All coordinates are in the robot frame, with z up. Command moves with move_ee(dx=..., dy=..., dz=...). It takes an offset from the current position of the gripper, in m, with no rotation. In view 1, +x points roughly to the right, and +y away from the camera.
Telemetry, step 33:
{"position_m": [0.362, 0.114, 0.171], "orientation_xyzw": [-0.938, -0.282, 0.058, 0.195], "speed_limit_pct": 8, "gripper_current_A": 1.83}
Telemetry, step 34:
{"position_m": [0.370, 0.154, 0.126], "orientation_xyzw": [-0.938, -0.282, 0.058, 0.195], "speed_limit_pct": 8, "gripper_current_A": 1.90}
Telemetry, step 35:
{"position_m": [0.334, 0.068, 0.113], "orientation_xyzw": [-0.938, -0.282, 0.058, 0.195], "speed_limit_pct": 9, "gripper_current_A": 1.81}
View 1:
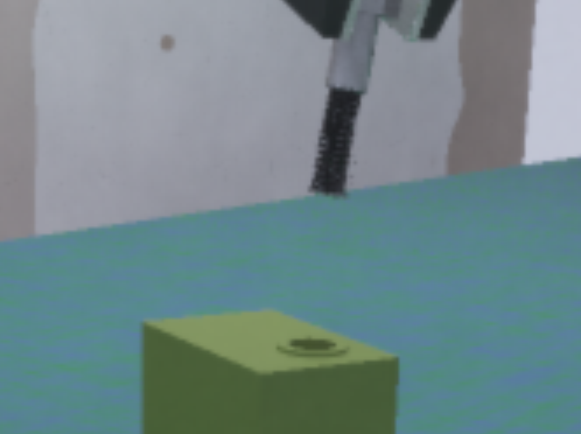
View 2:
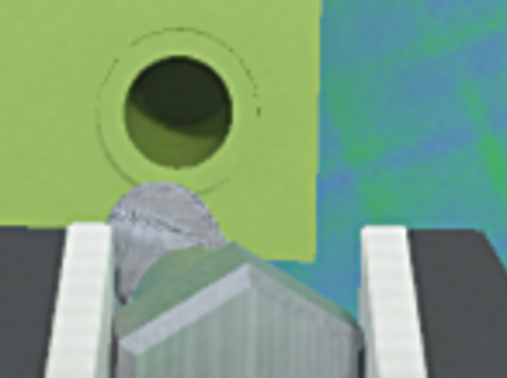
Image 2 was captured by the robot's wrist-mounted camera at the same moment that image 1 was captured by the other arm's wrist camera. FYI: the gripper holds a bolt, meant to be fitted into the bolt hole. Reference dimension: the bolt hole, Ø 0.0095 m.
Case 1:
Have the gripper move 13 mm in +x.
move_ee(dx=0.013, dy=0.000, dz=0.000)

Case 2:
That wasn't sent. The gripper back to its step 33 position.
move_ee(dx=0.028, dy=0.046, dz=0.058)
